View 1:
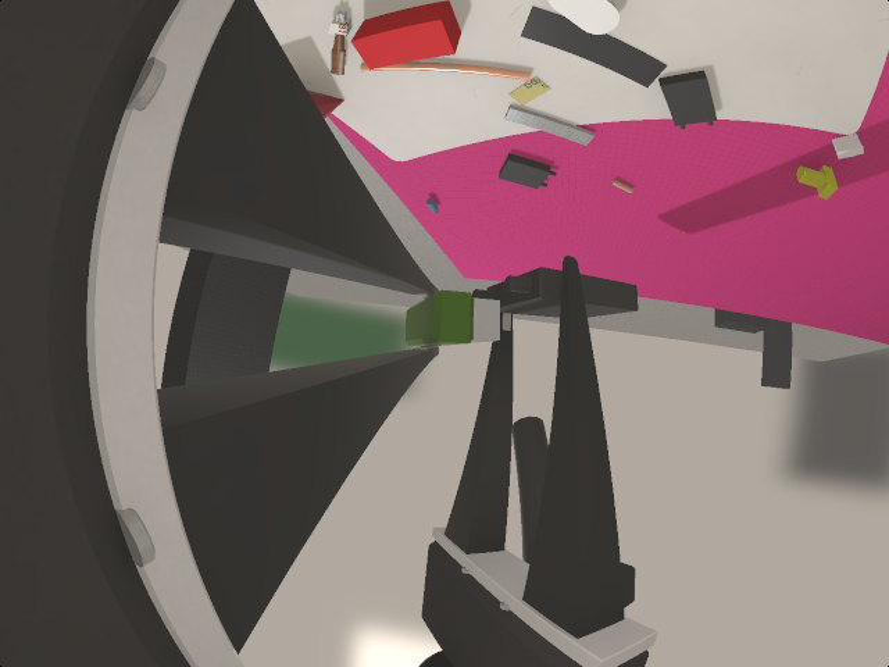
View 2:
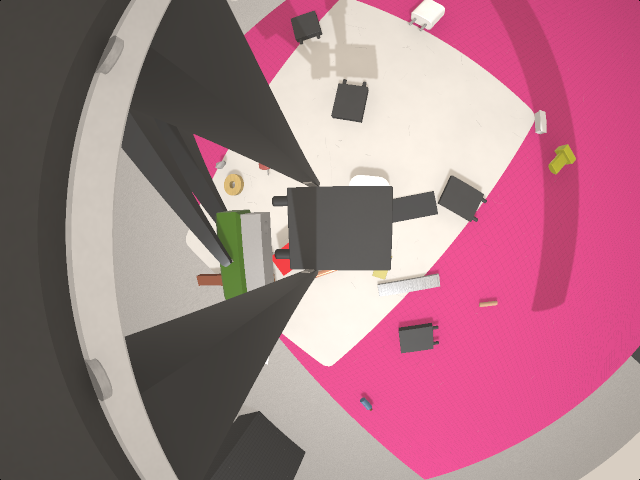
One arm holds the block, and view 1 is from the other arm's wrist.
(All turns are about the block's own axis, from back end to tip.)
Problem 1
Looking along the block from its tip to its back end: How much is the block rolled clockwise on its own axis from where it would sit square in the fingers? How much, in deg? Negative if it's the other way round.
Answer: 9
